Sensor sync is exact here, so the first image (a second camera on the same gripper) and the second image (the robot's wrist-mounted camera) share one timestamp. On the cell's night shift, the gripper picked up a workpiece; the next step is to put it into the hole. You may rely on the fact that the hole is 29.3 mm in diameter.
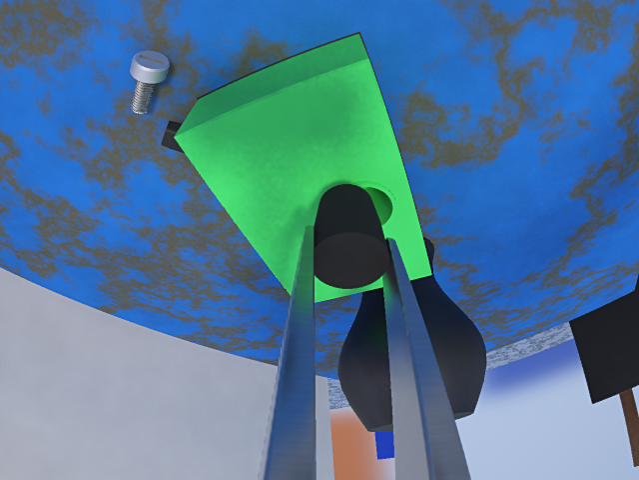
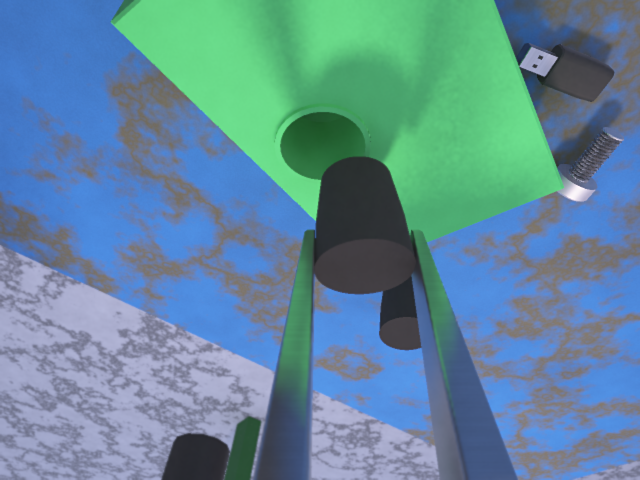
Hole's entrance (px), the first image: [363, 210]
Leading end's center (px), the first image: [345, 206]
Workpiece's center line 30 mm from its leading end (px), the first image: [349, 252]
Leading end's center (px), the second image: [356, 182]
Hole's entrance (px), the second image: [322, 148]
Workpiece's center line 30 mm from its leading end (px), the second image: [363, 254]
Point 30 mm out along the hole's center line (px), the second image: [323, 211]
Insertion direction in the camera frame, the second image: [-0.01, -0.77, 0.64]
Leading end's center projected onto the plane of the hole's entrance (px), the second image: [354, 165]
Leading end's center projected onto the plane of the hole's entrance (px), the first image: [345, 194]

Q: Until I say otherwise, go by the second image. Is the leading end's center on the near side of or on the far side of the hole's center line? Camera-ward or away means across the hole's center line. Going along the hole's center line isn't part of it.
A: Far side

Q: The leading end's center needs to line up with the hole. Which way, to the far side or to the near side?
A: Near side

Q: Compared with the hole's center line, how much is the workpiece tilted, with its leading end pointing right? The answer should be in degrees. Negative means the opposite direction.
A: -1.1

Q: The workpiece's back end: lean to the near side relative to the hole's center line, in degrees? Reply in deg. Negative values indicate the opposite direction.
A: -3.8

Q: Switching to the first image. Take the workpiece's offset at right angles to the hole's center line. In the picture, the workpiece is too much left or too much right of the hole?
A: Too much left
